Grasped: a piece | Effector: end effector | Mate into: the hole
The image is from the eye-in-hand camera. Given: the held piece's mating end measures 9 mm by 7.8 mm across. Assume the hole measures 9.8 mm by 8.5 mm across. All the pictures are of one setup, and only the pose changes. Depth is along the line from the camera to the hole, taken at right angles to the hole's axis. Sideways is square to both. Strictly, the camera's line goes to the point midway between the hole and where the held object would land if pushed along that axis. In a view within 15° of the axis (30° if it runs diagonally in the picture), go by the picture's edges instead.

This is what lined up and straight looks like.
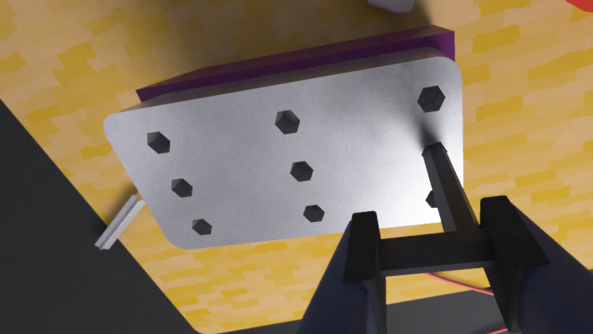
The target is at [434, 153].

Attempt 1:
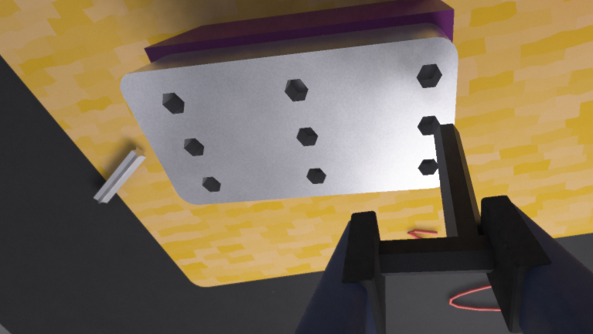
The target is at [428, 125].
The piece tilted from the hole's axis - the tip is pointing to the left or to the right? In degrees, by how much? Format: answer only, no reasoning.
5° right
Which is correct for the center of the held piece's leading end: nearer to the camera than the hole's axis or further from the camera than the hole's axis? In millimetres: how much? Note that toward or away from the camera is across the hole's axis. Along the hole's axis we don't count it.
3.8 mm nearer

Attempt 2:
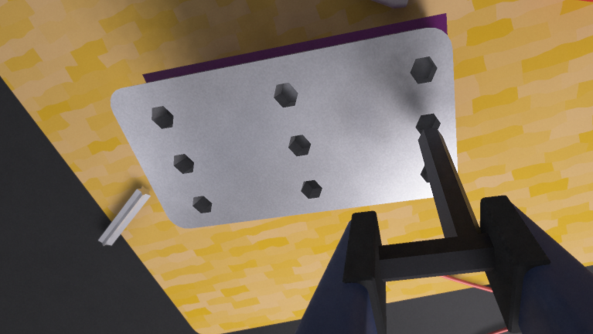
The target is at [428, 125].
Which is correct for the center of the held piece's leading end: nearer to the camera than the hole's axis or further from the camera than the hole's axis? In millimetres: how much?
1.6 mm further

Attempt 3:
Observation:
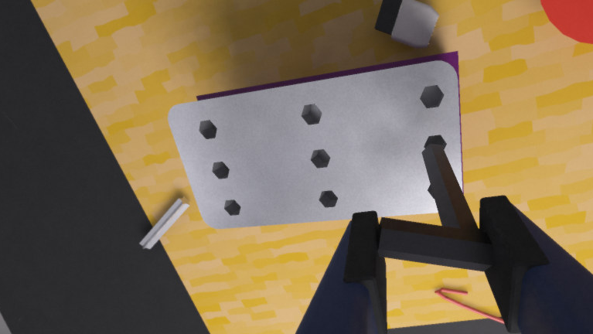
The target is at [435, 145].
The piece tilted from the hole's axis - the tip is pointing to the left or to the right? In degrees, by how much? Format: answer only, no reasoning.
6° left
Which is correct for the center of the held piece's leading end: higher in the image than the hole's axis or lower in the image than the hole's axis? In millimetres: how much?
0.6 mm higher

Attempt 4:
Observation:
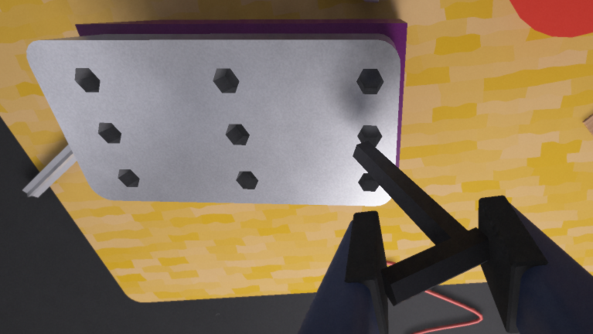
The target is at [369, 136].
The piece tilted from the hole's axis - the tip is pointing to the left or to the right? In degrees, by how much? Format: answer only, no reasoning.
27° left
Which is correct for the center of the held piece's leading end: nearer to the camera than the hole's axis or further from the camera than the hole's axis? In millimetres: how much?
2.2 mm further

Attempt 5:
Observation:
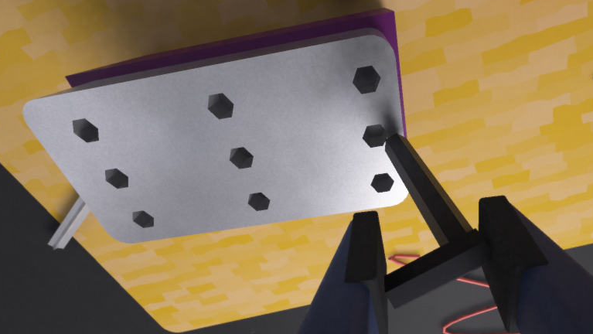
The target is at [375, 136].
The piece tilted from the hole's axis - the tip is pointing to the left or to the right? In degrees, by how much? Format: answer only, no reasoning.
11° left
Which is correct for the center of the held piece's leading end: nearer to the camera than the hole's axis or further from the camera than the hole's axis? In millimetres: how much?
3.1 mm further

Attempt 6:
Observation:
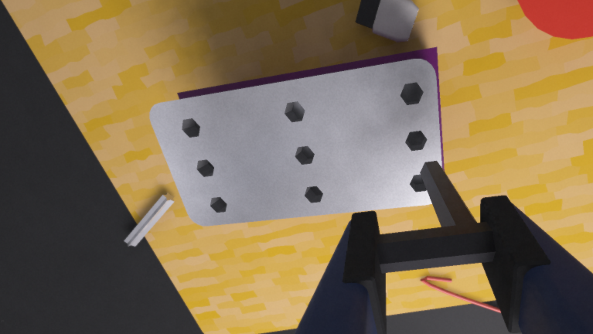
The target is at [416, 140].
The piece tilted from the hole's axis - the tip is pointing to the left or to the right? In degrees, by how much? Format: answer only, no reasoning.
4° left
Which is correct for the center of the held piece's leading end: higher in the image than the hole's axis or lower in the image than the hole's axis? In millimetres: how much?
6.5 mm lower

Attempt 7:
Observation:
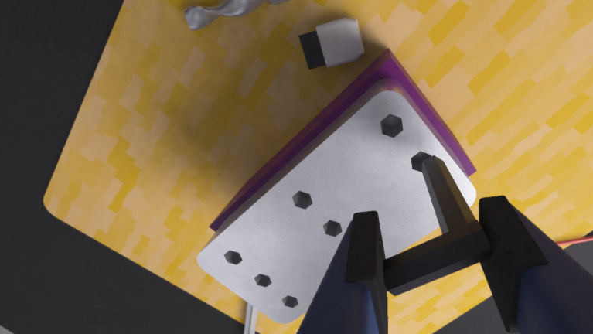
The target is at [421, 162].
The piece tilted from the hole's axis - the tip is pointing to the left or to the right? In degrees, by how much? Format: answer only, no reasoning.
1° left
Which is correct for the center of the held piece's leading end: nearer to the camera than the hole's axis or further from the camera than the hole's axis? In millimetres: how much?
1.7 mm nearer
